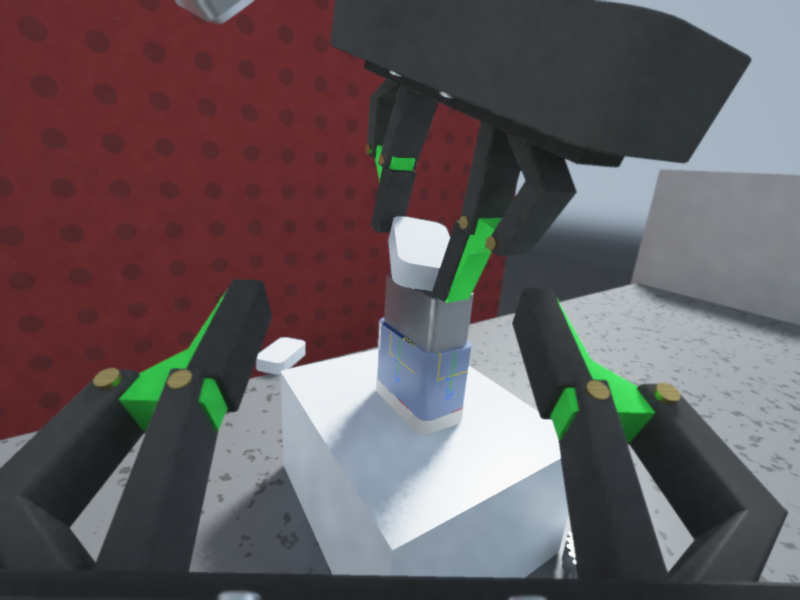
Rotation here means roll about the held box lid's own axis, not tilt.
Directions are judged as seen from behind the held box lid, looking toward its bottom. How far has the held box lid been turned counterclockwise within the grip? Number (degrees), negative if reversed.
-26

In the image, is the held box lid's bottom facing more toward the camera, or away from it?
away

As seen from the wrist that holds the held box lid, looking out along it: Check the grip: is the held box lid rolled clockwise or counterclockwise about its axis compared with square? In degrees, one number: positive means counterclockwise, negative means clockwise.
-26

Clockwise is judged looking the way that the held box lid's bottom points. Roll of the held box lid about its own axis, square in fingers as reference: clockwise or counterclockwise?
clockwise
